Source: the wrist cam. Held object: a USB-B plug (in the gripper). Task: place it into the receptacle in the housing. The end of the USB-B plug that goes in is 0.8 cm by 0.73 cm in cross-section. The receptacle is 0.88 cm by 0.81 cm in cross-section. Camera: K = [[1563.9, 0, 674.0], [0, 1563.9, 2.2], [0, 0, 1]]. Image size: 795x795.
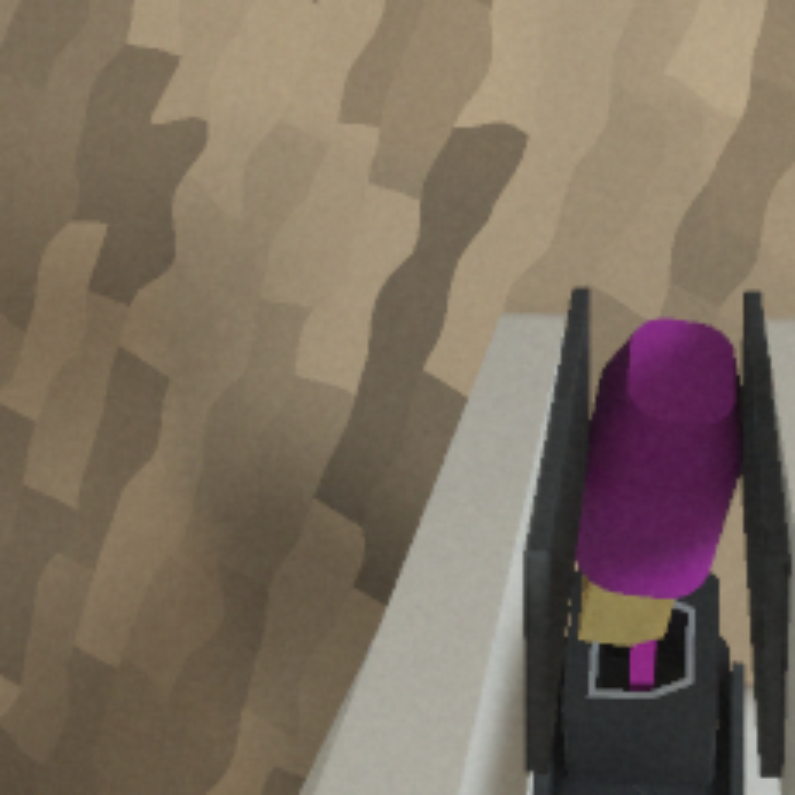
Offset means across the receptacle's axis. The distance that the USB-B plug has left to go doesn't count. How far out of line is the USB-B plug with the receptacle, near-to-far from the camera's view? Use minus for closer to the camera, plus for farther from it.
-1 mm
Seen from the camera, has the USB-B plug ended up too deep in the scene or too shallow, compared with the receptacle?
Too shallow
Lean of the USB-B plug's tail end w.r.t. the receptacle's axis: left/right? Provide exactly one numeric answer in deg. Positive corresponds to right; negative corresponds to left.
9
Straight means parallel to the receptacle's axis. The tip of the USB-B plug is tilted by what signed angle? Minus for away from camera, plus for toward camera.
+3°
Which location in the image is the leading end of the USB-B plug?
(623, 603)
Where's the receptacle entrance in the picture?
(642, 643)
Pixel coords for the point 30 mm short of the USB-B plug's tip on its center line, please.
(677, 389)
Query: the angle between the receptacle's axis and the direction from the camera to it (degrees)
26°
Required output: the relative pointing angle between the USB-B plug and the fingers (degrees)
64°
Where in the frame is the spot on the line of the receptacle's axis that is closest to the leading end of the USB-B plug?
(642, 595)
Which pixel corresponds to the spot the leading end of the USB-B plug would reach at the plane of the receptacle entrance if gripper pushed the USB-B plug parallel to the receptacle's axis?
(624, 651)
